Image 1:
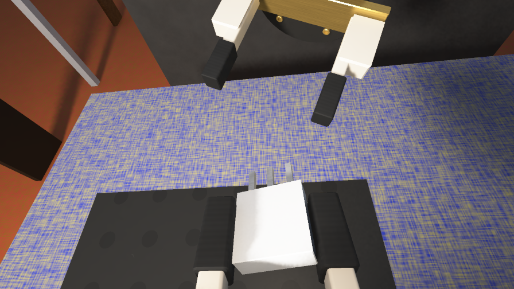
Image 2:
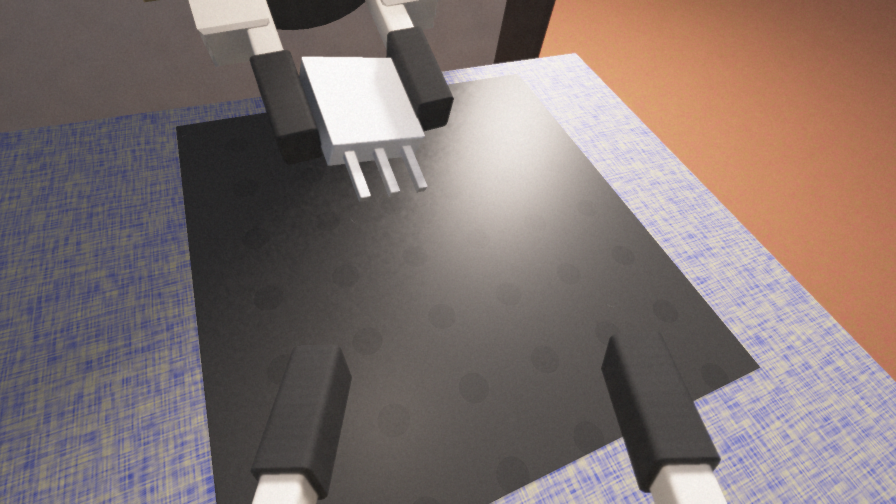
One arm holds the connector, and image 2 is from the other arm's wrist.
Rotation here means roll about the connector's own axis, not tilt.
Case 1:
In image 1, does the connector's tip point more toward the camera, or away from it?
Away

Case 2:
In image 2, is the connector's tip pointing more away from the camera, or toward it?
Toward

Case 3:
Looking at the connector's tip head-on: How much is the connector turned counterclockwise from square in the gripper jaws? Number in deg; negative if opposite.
-15
